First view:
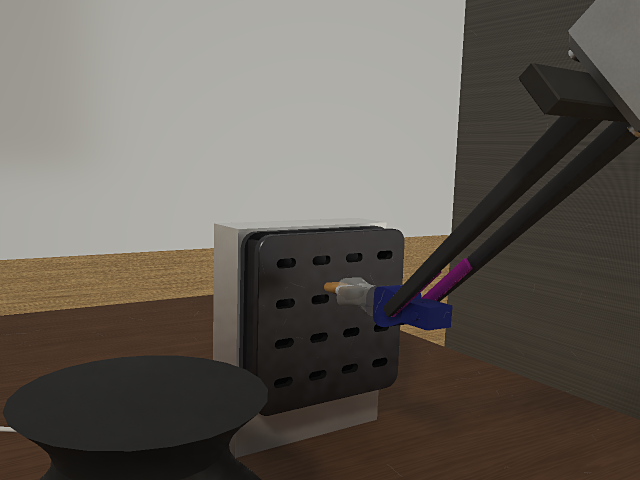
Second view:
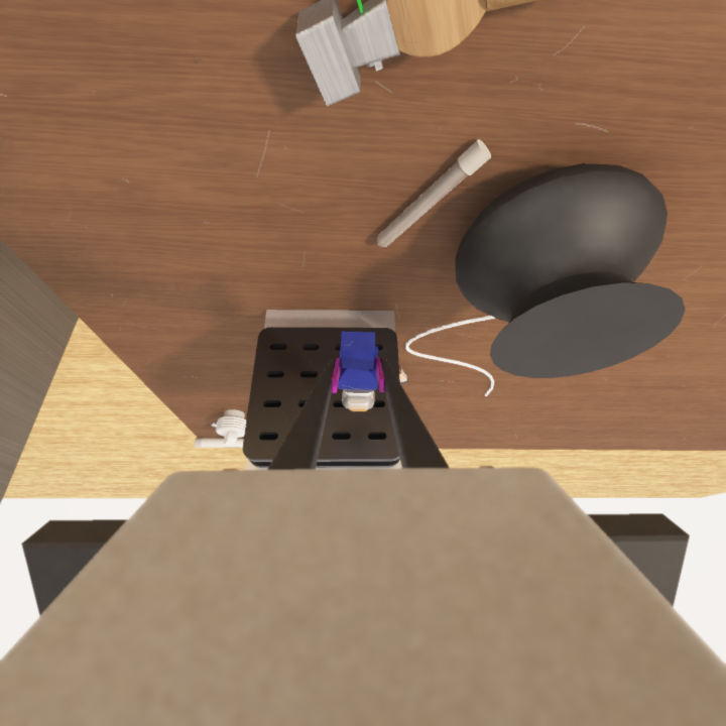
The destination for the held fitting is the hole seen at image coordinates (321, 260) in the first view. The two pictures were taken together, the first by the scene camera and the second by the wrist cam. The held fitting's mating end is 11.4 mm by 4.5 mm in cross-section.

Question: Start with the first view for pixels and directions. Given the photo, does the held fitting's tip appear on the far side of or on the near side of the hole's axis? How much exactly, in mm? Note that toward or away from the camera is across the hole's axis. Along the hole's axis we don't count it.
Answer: 7.3 mm to the near side
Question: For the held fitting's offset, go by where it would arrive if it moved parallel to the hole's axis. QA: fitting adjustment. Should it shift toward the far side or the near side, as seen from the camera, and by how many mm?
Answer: Far side, 7.3 mm
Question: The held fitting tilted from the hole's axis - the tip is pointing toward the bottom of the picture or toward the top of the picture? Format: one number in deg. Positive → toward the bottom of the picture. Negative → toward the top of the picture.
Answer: 1
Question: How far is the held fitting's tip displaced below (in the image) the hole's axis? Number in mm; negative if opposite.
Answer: 11.5
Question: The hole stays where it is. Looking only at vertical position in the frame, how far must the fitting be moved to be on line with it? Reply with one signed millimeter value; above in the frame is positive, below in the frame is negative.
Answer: +11.5 mm
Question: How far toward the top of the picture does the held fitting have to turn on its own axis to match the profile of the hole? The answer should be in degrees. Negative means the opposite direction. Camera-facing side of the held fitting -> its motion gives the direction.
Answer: -2
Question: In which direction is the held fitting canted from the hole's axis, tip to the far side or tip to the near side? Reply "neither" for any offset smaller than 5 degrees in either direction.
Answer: neither
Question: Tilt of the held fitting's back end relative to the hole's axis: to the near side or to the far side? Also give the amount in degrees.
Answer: 1 degree to the far side
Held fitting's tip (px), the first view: (332, 286)
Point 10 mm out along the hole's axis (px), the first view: (332, 263)
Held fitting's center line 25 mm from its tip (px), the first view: (364, 295)
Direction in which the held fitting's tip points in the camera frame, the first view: [-0.59, -0.13, 0.80]
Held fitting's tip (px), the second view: (358, 407)
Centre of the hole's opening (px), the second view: (341, 435)
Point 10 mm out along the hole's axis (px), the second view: (340, 430)
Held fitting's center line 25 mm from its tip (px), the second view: (358, 389)
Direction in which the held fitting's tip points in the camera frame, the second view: [-0.01, 0.48, 0.88]
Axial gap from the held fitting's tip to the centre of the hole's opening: 24.5 mm
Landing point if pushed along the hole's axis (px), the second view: (357, 422)
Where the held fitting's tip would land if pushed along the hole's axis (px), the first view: (305, 277)
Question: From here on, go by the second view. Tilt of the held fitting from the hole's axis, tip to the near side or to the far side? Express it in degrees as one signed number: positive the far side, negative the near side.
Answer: 0
